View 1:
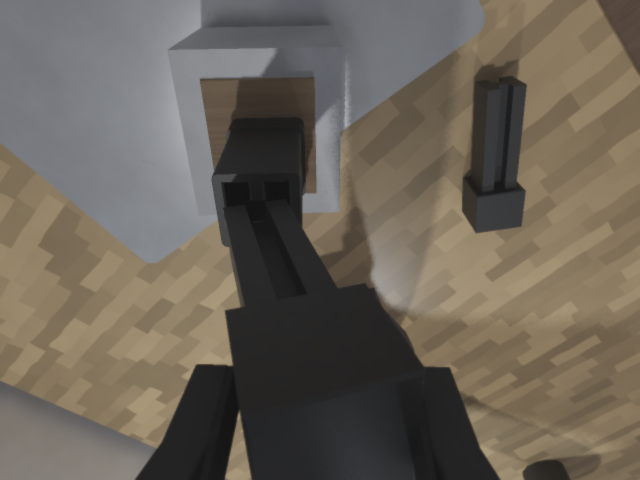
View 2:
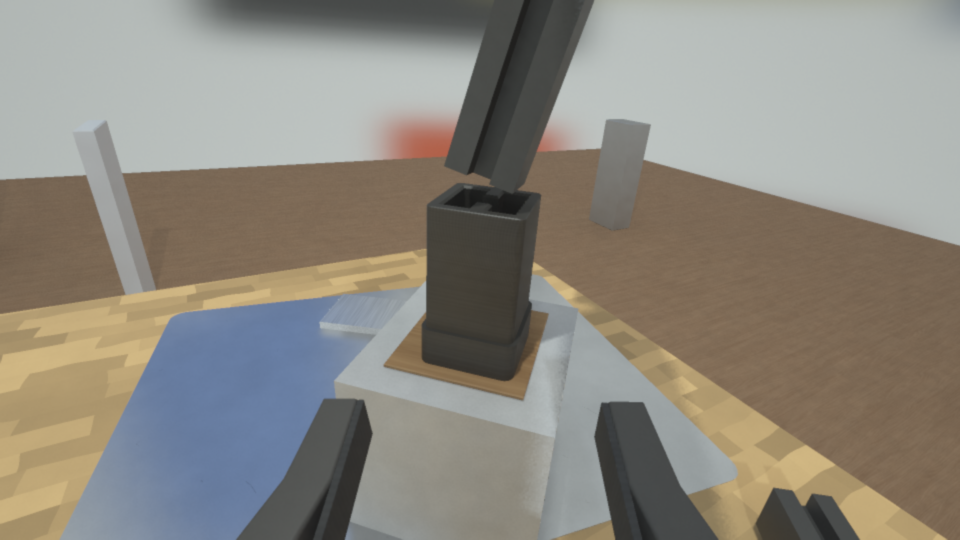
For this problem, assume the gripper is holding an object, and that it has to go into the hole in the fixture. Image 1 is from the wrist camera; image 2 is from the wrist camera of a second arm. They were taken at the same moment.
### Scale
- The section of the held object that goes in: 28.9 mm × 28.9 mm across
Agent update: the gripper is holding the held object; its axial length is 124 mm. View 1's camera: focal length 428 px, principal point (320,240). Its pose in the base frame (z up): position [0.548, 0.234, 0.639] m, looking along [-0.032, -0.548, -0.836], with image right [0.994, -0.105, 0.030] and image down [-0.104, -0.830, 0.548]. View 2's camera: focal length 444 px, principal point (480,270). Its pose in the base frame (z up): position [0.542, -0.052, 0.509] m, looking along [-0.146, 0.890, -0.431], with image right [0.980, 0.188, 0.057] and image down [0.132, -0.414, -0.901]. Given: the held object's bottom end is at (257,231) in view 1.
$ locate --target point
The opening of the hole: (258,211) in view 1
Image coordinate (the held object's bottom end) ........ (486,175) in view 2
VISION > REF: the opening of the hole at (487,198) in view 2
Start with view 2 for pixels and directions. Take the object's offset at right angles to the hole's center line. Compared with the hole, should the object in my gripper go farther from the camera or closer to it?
It should go farther from the camera.
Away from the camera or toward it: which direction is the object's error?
Toward the camera.
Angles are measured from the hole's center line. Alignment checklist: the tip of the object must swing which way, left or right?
right
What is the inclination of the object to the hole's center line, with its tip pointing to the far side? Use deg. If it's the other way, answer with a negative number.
-2
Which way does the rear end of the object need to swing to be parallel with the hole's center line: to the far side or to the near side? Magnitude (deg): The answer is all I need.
2° to the near side
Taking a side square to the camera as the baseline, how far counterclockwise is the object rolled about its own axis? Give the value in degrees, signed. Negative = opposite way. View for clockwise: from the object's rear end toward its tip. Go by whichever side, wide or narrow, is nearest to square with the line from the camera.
-11
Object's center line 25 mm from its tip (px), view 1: (266,255)
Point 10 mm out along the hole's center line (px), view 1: (257,222)
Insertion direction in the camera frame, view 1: [-0.03, -0.55, 0.84]
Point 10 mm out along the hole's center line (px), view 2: (488,175)
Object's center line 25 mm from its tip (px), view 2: (507,115)
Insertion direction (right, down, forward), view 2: [-0.06, 0.90, 0.43]
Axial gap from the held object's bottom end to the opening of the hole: 11.1 mm
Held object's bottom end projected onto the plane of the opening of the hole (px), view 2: (485,201)
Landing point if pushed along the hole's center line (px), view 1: (260,219)
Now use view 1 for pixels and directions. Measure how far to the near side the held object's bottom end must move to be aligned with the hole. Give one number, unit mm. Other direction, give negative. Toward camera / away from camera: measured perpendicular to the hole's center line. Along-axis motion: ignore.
4.2
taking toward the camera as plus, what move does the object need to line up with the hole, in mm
+4.2 mm
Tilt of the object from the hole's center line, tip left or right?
Left
